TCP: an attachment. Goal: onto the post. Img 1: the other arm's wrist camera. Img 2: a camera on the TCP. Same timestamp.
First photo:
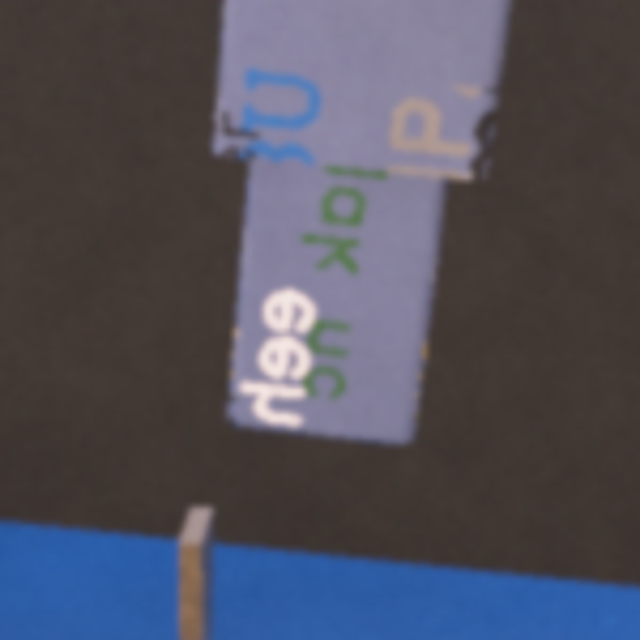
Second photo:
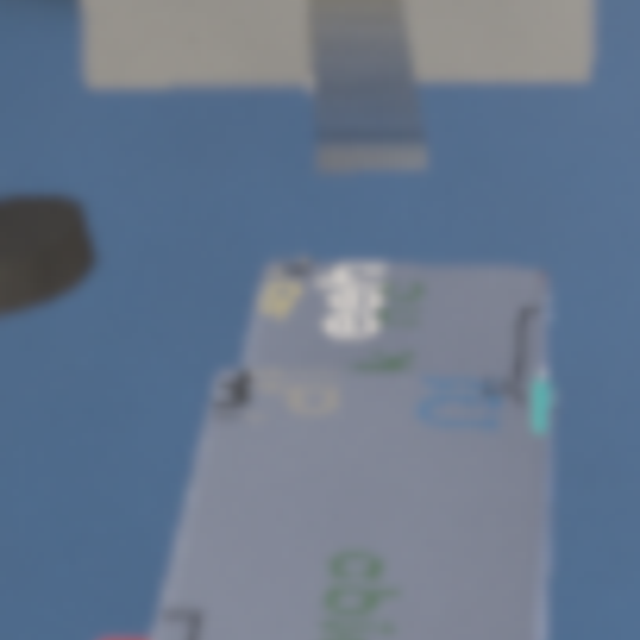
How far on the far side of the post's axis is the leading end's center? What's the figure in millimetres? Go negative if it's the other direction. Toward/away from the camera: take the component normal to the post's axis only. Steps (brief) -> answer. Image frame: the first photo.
The first photo: leading end at (327, 382), post at (196, 525)
The second photo: leading end at (405, 349), post at (371, 159)
Let g be the gap along the axis, d the offset away from the first photo's camera, and s the offset to the right in the first photo
s ≈ 9.7 mm
In the first photo it looks 10.5 mm out along the axis: 0.93 g + 0.36 d - 0.01 s = 10.5
In the second photo it looks 0.8 mm across the axis (right is positive): 1.0 d - 0.02 s = 0.8
Solving: g = 11.0 mm, d = 1.0 mm
So: 1.0

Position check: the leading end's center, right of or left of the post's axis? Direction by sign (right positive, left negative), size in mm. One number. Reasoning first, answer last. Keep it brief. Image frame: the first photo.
Leading end at (327, 382), post at (196, 525)
Gap along the axis ≈ 11.0 mm
Pushed straight on, it lands at (325, 521)
Its miss has a component of 129.3 px right
Scale that way ≈ 13.31 px/mm
Offset = 129.3 / 13.31 = 9.7 mm
So: 9.7

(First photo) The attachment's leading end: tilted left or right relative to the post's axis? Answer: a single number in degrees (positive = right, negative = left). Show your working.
Leading end at (327, 382)
20 mm back along its center line: (356, 121)
If it were straight, that would be at (331, 112)
The difference has a component of 23.2 px right
At about 14.38 px/mm, that's 23.2 / 14.38 = 1.6 mm
Its tail end leans asin(1.6 / 20) = 5° that way, so its leading end points left
So: -5

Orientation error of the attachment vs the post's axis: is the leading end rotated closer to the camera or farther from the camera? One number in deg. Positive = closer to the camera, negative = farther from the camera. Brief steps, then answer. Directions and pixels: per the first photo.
If it were straight, the attachment would be seen about 73° from end-on
It's seen about 66° from end-on
Its tail end leans 73 - 66 = 7° closer to the camera, so its leading end points farther from the camera
So: -7
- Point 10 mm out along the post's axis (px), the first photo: (195, 399)
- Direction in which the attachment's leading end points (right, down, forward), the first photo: [-0.04, 0.90, 0.43]
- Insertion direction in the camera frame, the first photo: [0.03, 0.95, 0.31]
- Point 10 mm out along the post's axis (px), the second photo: (377, 210)
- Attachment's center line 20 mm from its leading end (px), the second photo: (383, 503)
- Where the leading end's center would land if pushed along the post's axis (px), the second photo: (397, 288)

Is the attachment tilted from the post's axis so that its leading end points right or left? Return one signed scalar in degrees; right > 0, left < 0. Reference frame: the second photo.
7

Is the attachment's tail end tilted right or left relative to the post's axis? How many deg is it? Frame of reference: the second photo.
7 deg left
